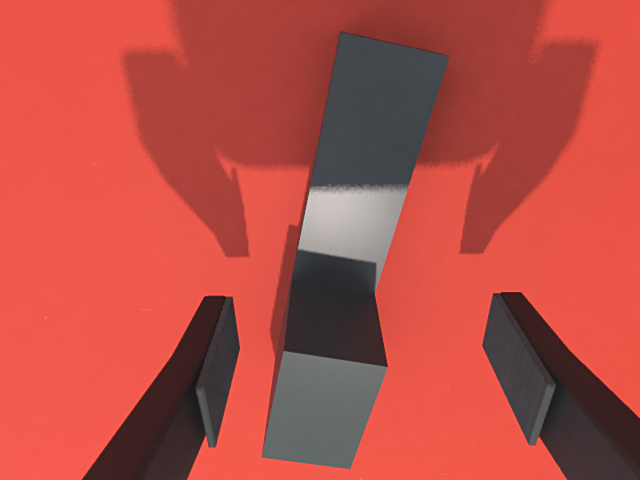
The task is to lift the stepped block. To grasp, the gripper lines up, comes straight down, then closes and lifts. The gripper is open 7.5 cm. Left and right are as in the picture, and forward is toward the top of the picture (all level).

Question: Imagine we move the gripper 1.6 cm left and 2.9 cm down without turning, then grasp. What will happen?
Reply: It's held firmly, and lifts cleanly.

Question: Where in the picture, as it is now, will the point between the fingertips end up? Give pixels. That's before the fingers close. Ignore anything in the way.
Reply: [311, 268]

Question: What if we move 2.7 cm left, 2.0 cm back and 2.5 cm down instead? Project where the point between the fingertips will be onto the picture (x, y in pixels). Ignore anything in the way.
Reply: [281, 320]
